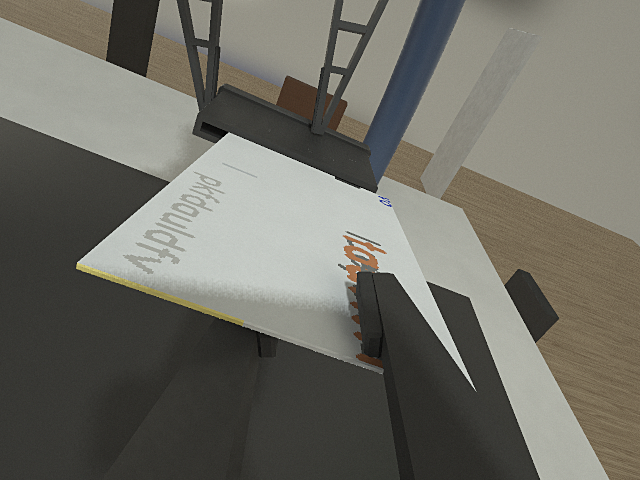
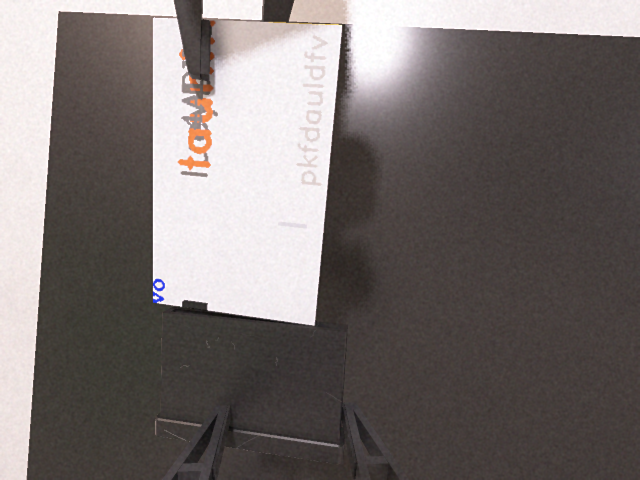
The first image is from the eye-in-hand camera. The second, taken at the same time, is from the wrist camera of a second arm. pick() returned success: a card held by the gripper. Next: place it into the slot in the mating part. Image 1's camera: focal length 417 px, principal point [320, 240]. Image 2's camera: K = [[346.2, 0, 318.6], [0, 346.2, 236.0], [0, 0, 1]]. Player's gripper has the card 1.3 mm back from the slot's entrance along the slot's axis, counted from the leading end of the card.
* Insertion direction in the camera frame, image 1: [0.00, -0.50, 0.87]
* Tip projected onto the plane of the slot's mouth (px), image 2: [231, 317]
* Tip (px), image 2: [231, 313]
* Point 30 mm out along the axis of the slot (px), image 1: [280, 201]
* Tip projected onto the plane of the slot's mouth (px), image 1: [310, 166]
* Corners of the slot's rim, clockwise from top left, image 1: [202, 121], [370, 190], [366, 198], [199, 130]
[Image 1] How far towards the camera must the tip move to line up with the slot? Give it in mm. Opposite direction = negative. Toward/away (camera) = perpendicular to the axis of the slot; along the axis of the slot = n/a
+1
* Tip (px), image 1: [310, 168]
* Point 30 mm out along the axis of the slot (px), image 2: [258, 225]
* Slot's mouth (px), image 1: [288, 161]
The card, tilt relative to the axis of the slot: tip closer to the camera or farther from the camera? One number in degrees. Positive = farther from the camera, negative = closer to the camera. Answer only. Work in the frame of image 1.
+6
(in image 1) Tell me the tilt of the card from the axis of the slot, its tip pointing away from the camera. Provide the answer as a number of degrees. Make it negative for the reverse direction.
+6
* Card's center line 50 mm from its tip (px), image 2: [239, 154]
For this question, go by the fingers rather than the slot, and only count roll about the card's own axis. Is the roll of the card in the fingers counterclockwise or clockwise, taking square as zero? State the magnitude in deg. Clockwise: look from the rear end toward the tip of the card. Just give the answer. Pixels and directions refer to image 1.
Clockwise, 23°
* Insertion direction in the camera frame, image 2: [-0.06, 0.99, 0.09]
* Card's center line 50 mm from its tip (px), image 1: [304, 230]
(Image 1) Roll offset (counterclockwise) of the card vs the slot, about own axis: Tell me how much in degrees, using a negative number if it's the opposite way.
0
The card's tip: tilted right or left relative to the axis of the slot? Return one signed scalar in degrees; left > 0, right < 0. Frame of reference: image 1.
-1
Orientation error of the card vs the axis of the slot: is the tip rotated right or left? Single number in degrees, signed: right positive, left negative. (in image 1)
+1
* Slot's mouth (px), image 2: [254, 318]
